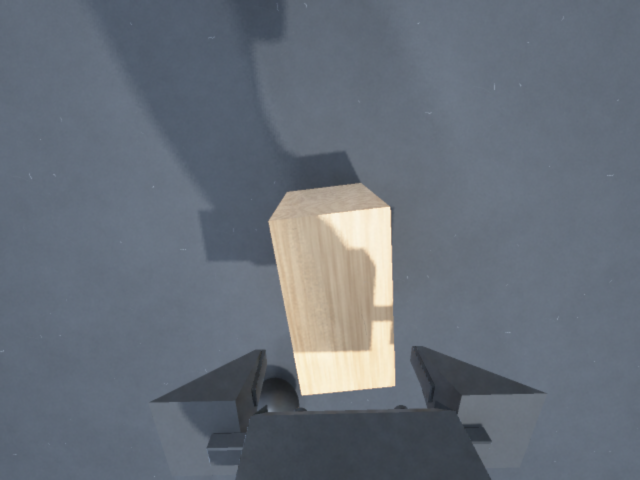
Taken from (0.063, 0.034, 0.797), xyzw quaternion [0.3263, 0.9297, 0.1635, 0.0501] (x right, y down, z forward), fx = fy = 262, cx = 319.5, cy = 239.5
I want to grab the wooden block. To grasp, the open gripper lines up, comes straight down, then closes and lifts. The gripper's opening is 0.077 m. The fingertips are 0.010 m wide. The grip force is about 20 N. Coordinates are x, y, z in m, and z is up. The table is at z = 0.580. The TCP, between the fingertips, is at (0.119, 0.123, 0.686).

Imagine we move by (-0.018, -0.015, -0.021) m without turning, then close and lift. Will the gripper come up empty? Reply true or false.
false

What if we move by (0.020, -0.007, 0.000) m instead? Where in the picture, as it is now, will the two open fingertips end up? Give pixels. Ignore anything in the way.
(230, 366) and (372, 363)

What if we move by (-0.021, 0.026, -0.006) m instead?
(327, 358) and (462, 355)

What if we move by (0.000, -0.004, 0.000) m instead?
(261, 352) and (407, 349)

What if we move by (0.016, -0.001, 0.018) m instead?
(233, 400) and (393, 397)
